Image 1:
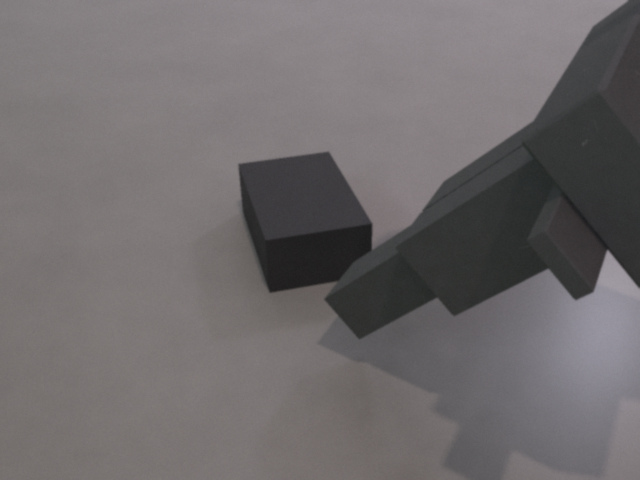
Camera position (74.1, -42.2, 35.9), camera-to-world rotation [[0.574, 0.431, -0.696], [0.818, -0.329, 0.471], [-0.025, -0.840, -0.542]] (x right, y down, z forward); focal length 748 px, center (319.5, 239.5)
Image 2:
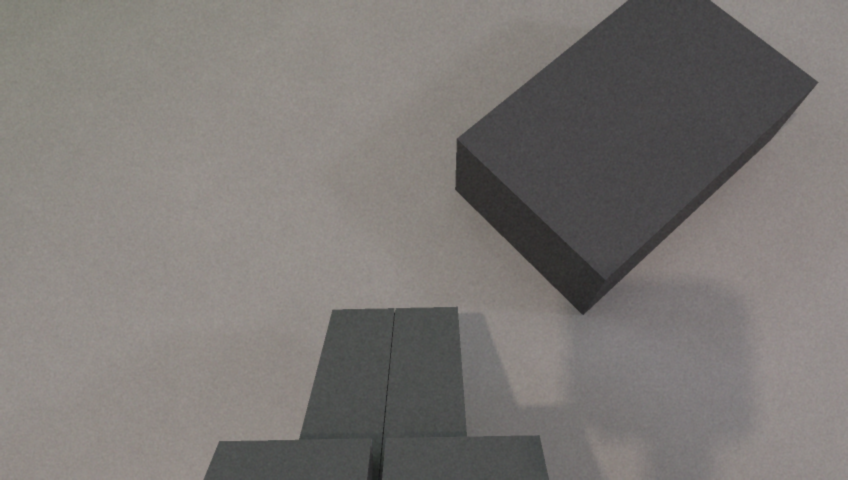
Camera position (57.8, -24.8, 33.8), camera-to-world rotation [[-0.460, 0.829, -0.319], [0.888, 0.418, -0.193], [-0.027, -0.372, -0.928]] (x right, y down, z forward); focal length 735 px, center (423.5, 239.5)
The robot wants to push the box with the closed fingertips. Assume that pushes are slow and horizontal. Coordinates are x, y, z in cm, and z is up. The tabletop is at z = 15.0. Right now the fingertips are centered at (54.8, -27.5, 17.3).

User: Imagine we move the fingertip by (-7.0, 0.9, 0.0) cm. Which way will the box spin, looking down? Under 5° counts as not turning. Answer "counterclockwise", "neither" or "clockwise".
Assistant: clockwise

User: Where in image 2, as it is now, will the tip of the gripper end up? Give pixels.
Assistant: (555, 124)

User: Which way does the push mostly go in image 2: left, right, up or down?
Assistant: up

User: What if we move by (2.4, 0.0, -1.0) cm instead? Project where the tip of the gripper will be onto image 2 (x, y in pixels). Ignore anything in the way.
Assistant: (350, 450)
